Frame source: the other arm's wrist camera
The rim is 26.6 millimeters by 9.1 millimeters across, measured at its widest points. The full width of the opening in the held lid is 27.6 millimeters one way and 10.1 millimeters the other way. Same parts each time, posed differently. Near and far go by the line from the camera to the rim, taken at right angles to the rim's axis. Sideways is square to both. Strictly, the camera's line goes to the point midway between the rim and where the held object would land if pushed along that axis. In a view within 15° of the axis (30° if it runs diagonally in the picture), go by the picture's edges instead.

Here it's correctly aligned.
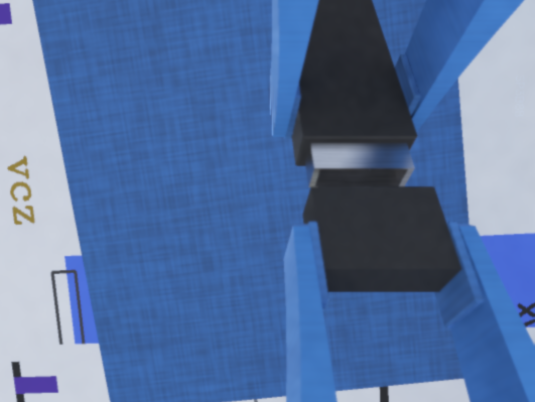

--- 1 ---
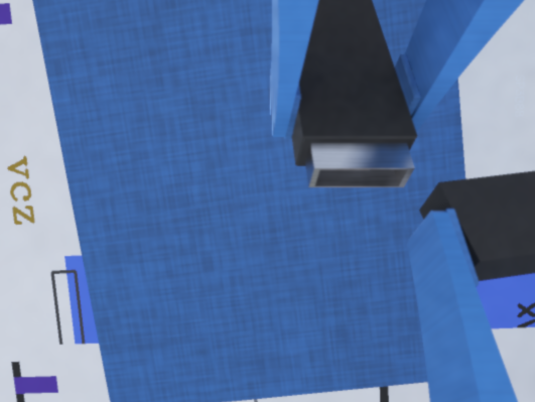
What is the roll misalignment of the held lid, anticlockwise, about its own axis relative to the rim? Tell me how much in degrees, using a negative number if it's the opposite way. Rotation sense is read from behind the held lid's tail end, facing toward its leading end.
-1.3

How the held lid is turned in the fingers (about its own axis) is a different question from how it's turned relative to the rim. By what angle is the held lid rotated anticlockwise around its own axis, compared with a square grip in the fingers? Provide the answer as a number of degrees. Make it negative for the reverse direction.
0.0

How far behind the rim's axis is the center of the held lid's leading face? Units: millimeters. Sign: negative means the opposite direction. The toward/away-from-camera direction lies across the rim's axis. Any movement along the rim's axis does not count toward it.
17.1

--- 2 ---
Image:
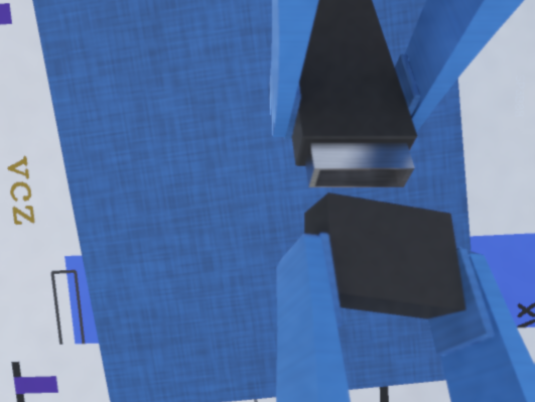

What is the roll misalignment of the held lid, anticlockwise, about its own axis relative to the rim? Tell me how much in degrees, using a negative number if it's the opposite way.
-12.9

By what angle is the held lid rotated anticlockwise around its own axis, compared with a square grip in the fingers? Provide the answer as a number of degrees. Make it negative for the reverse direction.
0.3

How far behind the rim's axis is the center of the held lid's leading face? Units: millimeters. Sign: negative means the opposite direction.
-6.4

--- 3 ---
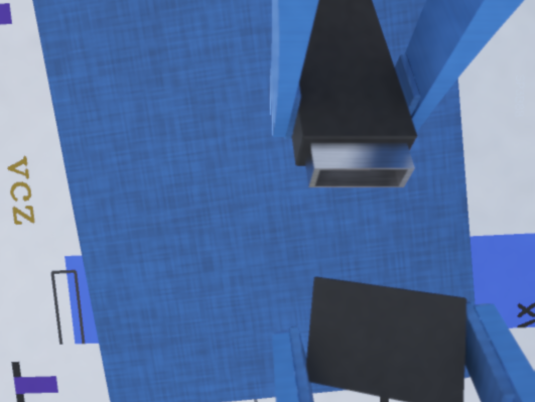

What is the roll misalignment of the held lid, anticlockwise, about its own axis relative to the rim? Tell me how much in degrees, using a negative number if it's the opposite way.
14.8

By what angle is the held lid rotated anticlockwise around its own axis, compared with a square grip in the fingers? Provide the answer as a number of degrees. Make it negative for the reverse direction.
4.4

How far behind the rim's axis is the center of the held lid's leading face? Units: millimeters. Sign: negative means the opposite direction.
-2.1

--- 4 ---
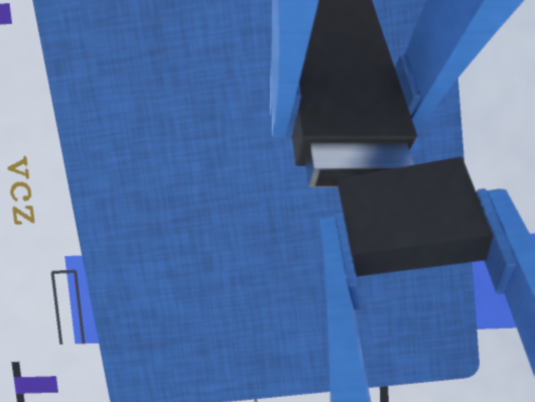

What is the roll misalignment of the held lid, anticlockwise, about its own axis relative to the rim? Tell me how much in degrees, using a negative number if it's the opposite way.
18.4

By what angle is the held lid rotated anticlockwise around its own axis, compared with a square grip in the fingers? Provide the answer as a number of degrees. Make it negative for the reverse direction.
0.0

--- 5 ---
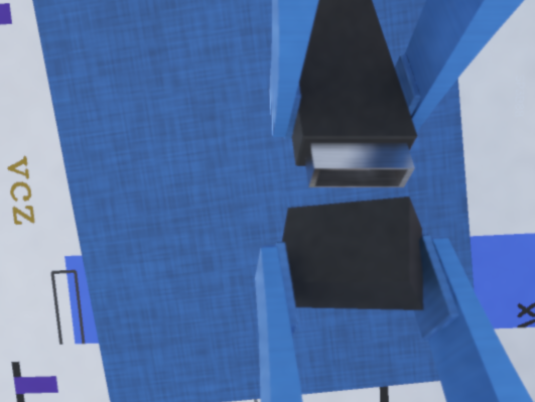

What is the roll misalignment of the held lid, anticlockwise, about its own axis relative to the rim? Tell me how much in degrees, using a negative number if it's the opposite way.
30.0

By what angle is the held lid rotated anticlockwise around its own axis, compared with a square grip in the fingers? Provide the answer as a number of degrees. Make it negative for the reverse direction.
29.8

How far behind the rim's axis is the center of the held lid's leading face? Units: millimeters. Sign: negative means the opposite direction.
1.0
